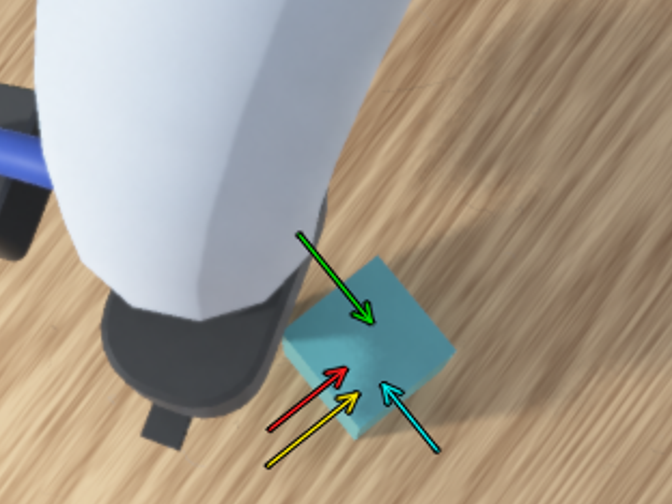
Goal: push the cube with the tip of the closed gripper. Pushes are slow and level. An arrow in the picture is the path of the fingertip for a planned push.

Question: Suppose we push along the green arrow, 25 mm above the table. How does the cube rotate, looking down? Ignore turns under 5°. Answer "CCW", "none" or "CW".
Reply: CW
